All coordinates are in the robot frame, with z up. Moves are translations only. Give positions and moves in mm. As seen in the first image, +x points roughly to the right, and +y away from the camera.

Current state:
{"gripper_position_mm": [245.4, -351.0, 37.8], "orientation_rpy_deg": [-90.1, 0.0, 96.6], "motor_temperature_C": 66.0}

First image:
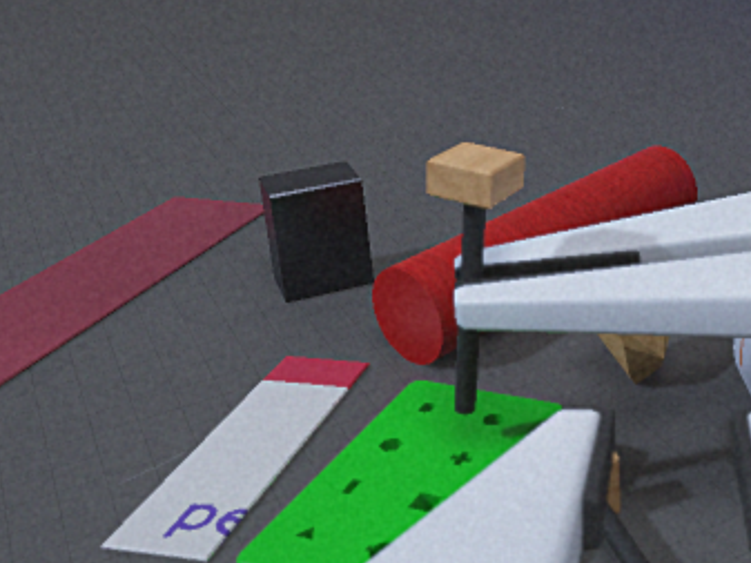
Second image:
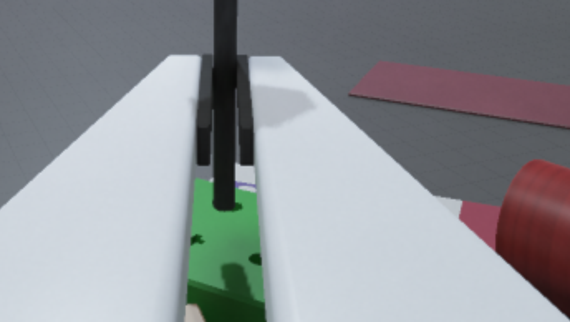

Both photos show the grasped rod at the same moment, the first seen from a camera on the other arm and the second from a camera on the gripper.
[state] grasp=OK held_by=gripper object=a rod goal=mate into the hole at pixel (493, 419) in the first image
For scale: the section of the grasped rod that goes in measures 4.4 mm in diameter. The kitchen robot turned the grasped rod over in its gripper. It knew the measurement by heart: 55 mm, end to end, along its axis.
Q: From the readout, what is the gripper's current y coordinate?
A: -351.0 mm
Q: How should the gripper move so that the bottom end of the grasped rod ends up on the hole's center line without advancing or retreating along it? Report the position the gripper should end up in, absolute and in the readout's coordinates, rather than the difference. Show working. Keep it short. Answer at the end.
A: Now at [245.4, -351.0, 37.8]
Move by [4.6, 7.5, 0.0]
x: 245.4 + 4.6 = 250.0
y: -351.0 + 7.5 = -343.5
z: 37.8 + 0.0 = 37.8
So: [250.0, -343.5, 37.8]
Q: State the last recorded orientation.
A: [-90.1, 0.0, 96.6]
